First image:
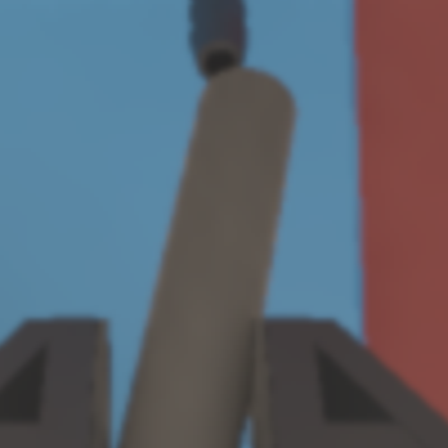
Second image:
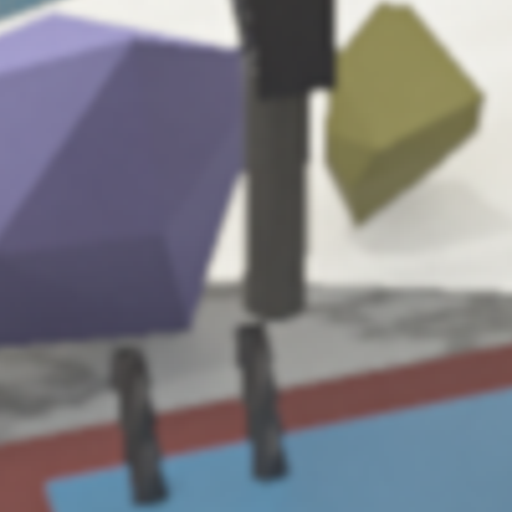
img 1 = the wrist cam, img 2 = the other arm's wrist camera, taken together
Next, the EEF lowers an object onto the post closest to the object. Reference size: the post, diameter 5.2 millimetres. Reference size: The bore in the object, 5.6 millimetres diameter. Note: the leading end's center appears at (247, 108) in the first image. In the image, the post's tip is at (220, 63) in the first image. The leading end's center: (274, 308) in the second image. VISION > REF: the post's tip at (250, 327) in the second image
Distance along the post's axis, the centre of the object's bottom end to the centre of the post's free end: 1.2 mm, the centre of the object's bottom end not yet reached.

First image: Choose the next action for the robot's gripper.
Swing the object's tail end 9° to the right and 7° toward the viewer, pivoting on its leading end. Move the object 2.0 mm to the left and 3.7 mm toward the viewer. Then push it straight on.
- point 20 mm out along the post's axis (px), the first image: (226, 181)
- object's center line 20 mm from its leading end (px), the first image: (217, 258)
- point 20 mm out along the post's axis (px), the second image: (228, 175)
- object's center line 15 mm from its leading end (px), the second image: (276, 199)
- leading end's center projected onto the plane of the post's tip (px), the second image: (275, 316)
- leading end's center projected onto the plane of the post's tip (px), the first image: (247, 101)
